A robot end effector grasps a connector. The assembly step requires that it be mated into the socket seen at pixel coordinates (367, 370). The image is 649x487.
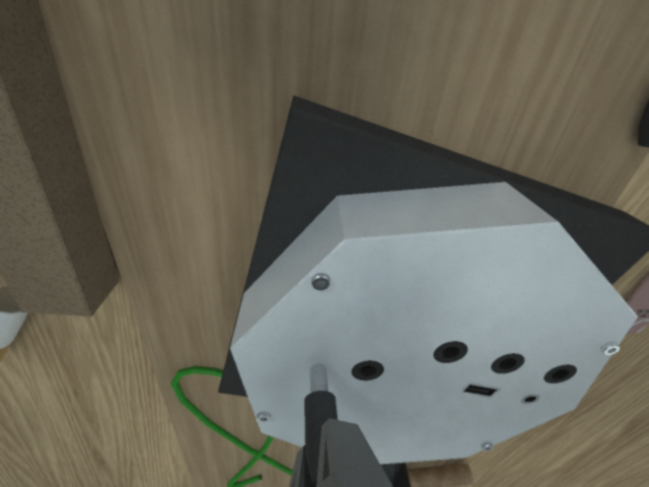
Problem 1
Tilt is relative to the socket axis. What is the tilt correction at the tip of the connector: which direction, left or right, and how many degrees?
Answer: Right, 2°
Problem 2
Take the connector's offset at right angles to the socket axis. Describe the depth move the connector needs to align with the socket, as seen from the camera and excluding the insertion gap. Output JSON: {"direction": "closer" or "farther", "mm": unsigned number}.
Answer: {"direction": "farther", "mm": 6.3}
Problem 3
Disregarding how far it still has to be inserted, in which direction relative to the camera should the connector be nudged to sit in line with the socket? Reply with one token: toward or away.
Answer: away
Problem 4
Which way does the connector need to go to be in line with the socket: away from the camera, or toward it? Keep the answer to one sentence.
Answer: It needs to go away from the camera.
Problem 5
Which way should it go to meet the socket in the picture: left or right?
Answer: Right
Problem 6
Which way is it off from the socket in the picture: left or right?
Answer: Left
